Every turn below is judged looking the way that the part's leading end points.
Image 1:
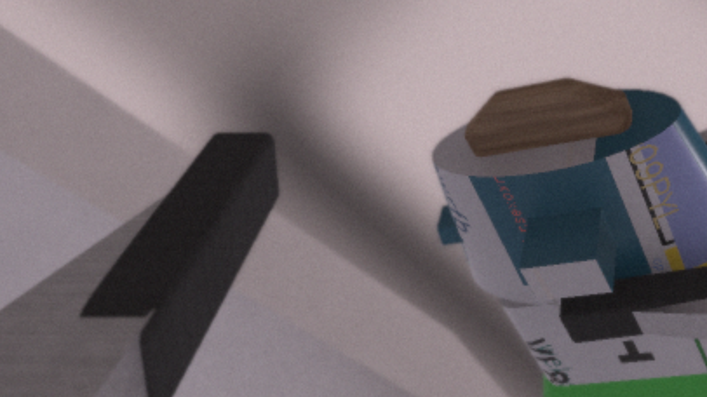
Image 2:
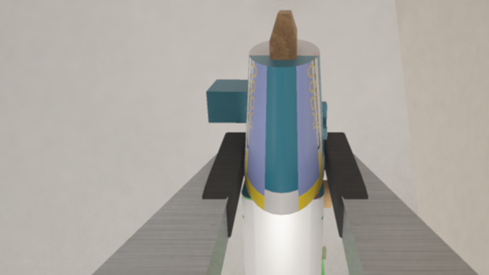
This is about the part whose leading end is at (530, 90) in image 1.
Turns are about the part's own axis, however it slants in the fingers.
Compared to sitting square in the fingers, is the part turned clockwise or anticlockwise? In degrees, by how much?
2° anticlockwise
